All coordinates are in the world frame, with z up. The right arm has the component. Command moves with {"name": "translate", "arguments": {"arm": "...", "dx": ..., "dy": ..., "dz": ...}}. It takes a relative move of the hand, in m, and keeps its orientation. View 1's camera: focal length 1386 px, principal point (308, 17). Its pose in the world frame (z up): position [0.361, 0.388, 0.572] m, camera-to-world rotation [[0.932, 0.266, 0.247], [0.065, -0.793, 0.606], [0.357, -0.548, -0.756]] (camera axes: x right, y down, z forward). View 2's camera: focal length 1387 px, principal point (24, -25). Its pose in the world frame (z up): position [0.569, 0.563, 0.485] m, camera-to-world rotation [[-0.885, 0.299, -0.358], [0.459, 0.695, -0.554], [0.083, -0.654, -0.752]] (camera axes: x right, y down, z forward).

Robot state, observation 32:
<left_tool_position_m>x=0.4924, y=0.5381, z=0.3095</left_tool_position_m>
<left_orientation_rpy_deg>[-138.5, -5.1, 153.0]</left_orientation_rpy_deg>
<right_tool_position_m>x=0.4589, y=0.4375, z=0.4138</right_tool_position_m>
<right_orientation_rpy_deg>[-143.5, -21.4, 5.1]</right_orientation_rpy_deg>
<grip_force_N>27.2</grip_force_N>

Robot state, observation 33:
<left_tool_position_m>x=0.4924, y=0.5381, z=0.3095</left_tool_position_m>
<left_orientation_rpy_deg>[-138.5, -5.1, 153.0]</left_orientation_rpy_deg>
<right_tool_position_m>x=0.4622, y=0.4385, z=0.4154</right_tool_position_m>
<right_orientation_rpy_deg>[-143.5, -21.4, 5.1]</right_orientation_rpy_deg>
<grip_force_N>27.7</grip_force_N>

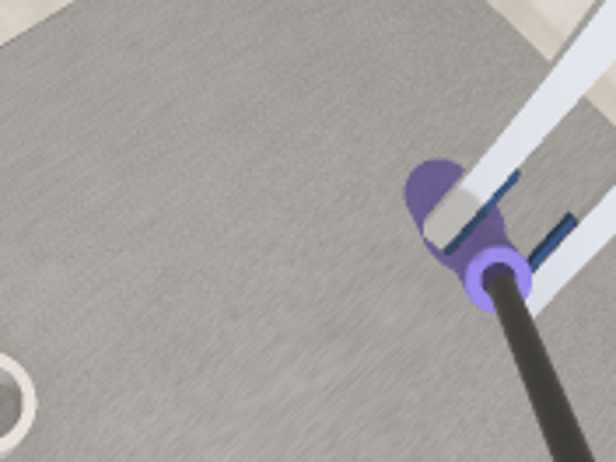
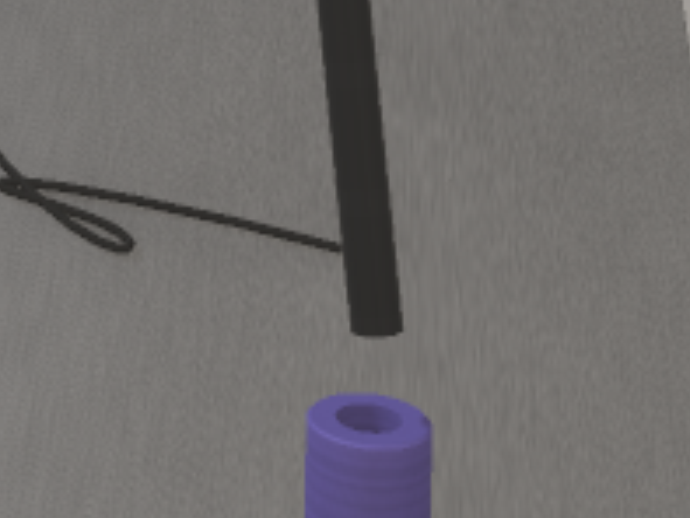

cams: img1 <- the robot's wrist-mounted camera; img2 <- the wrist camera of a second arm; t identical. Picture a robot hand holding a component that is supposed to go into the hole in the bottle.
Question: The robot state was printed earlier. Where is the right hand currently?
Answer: x=0.4622, y=0.4385, z=0.4154
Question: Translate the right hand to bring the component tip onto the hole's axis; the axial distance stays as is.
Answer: {"name": "translate", "arguments": {"arm": "right", "dx": 0.0007, "dy": -0.0003, "dz": 0.0000}}
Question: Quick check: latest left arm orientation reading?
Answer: [-138.5, -5.1, 153.0]
